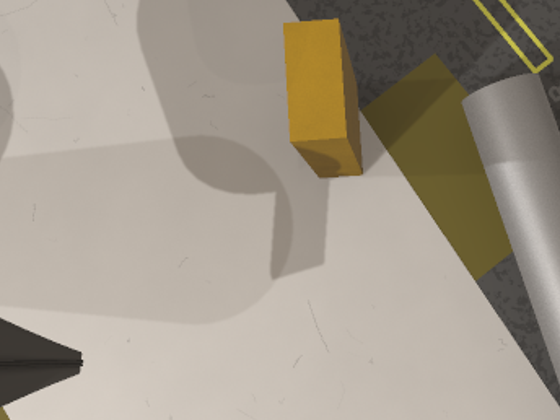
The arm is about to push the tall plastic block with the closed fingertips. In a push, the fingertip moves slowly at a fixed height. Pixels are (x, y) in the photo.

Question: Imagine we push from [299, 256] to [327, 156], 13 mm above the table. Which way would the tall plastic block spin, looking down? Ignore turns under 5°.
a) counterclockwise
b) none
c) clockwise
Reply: b
